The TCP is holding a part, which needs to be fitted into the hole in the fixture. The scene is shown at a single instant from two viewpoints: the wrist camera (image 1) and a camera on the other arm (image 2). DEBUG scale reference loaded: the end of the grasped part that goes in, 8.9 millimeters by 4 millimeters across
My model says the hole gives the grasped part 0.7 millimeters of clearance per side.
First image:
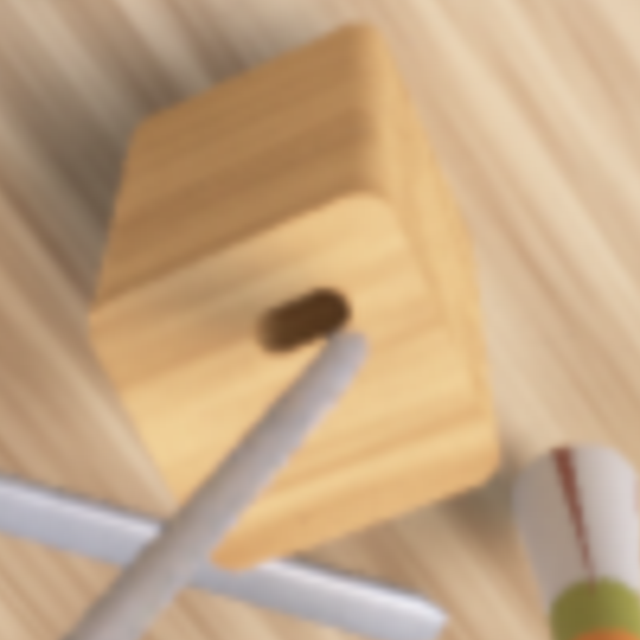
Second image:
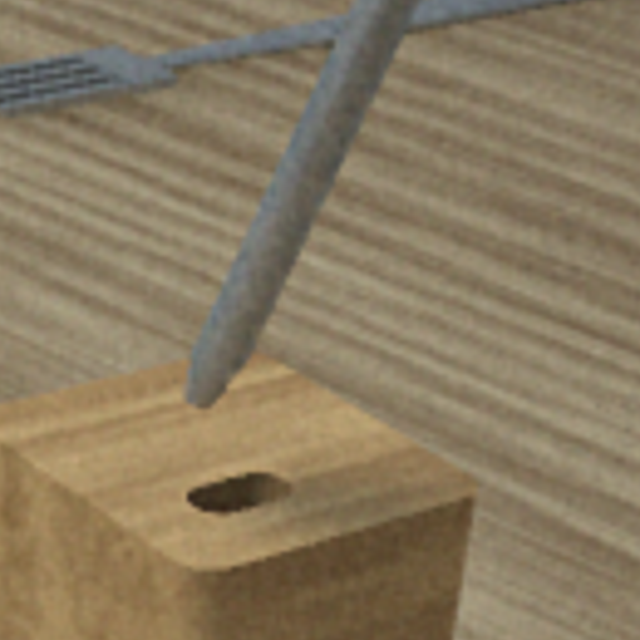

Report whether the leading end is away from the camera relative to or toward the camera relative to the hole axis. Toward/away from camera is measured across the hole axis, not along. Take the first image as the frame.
Toward
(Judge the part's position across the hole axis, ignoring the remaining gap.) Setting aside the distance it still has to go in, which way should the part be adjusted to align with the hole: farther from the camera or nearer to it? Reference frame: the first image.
Farther
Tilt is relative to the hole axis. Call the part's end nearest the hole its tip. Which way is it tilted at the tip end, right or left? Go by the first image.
right
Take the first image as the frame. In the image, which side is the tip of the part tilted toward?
Right
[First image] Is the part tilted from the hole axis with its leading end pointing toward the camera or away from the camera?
Away
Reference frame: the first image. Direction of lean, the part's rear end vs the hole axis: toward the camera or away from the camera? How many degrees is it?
Toward, 2.1 degrees
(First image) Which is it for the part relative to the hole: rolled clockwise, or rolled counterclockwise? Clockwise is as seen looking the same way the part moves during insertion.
Counterclockwise
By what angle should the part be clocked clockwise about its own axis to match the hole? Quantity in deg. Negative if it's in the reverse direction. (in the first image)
36.0
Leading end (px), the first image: [347, 353]
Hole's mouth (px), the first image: [301, 322]
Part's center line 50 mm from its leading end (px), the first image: [136, 597]
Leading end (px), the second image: [201, 397]
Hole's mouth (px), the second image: [240, 493]
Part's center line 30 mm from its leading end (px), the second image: [360, 59]
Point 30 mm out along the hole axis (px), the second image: [276, 149]
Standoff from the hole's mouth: 9.5 mm
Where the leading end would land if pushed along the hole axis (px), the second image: [191, 500]
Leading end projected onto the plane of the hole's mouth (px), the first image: [347, 311]
